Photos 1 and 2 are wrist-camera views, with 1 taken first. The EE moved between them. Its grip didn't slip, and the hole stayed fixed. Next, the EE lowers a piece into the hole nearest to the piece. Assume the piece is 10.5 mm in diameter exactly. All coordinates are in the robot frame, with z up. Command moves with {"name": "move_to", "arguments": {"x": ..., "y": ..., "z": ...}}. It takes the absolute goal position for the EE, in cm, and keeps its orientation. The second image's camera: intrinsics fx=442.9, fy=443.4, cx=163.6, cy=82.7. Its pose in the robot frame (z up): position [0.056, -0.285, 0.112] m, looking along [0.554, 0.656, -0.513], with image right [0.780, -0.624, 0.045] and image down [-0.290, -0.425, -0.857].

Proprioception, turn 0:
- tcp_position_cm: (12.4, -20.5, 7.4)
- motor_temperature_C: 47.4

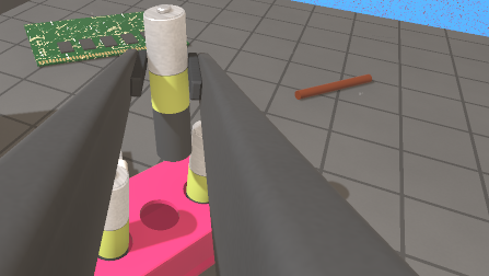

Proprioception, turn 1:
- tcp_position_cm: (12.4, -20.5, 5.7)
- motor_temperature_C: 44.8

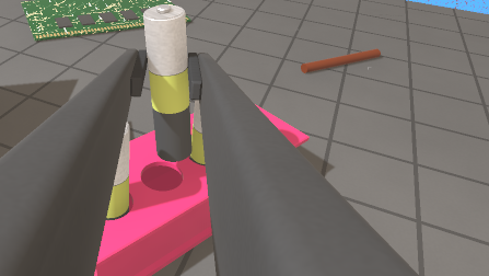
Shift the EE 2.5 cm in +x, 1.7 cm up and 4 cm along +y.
{"name": "move_to", "arguments": {"x": 14.9, "y": -16.5, "z": 7.4}}
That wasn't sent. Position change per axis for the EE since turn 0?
(0.0, 0.0, -1.7)
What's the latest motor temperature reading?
44.8 C
